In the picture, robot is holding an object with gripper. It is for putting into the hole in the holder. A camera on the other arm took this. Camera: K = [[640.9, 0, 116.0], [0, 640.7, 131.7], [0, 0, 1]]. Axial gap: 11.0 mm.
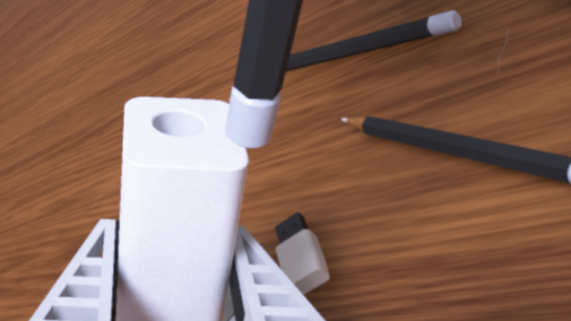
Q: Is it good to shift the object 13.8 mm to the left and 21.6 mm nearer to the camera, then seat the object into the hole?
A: No. That move goes the wrong way. Swing the object's rear end 7° further from the camera, pivoting on its leading end. Move the object 13.8 mm to the left and 21.6 mm further from the camera. Then push it straight in.
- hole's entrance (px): (178,122)
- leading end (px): (247,137)
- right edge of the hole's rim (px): (205,125)
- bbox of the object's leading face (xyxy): [229, 126, 264, 148]
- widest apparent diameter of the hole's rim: 53 px
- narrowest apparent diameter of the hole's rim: 26 px
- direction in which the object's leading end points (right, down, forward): [-0.04, 0.79, 0.62]
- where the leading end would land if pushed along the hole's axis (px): (239,186)
